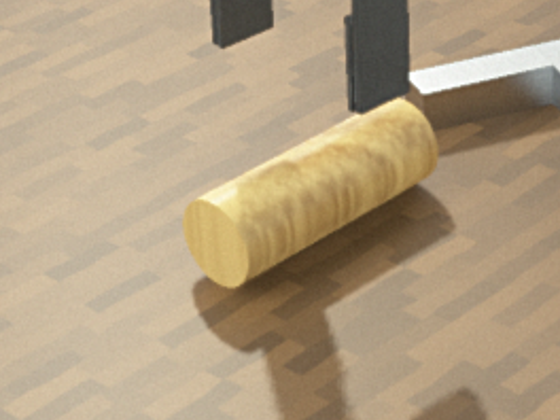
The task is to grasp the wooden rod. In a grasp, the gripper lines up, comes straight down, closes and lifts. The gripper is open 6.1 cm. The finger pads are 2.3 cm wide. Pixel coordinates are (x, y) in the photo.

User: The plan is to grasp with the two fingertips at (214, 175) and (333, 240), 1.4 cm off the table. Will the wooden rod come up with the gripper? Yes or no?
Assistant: Yes
